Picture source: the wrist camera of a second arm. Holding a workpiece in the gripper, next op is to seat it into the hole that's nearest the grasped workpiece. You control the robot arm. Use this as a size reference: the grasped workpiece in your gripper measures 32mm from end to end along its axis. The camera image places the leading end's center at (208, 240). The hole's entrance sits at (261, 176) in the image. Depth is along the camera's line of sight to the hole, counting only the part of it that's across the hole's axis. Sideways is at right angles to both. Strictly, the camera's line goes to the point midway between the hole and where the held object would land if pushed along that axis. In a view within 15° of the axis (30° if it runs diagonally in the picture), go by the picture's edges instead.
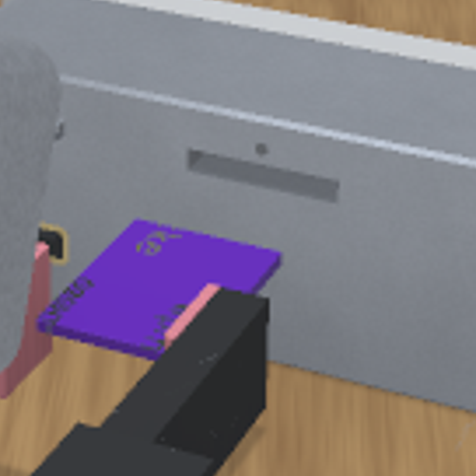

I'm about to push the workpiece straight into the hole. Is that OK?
Yes. It's lined up and straight, so guide it straight in.

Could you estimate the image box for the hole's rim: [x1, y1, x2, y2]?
[186, 148, 339, 204]

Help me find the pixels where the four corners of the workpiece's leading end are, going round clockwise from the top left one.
(136, 217), (282, 251), (282, 263), (136, 229)

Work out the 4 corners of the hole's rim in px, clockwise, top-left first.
(187, 148), (339, 181), (337, 204), (186, 171)

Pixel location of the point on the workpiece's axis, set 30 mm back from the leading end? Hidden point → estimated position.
(119, 337)

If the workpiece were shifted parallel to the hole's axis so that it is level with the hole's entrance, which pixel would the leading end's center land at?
(264, 179)

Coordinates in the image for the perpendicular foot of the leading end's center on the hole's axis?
(205, 237)
